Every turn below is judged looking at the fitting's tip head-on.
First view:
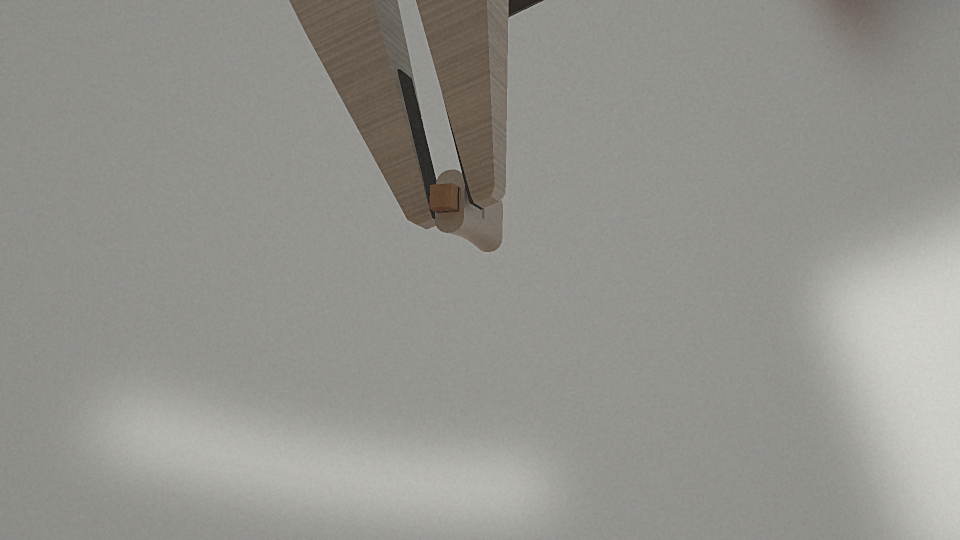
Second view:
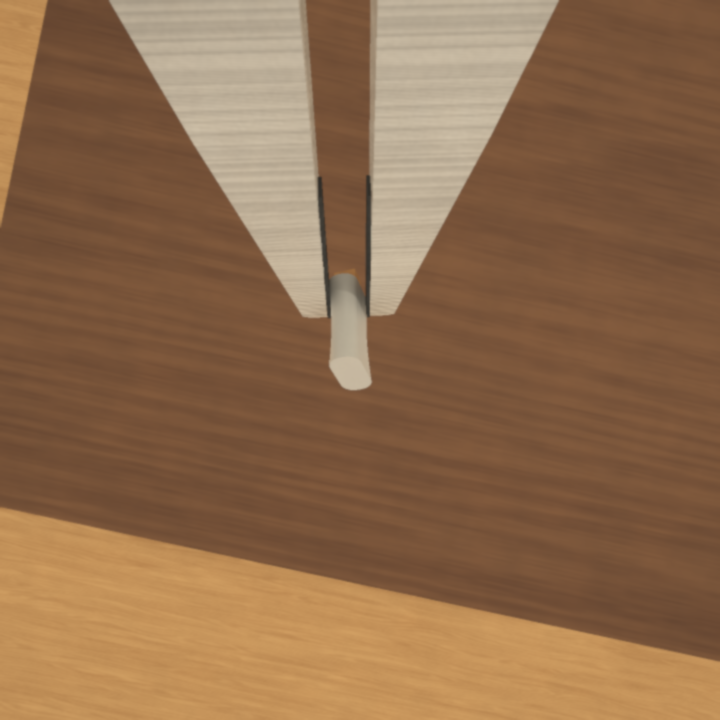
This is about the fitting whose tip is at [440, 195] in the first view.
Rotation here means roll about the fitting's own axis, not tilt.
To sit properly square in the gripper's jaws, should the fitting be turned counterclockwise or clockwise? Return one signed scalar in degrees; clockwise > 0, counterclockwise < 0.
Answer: -16.0
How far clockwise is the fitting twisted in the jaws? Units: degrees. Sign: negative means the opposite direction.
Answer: 16.0
